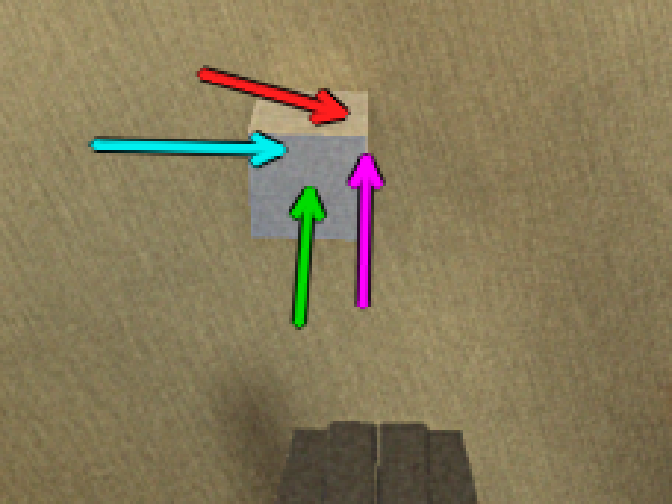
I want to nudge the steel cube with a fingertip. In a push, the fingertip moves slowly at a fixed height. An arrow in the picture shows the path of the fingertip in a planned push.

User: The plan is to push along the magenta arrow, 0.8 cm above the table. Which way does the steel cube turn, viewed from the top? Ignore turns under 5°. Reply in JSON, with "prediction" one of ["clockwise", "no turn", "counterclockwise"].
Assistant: {"prediction": "counterclockwise"}

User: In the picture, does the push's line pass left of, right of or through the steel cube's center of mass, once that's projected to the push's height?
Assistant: Right of it

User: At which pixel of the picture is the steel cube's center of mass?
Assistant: [311, 163]

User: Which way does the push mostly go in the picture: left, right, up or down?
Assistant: up

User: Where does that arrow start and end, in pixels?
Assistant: From [363, 303] to [366, 159]
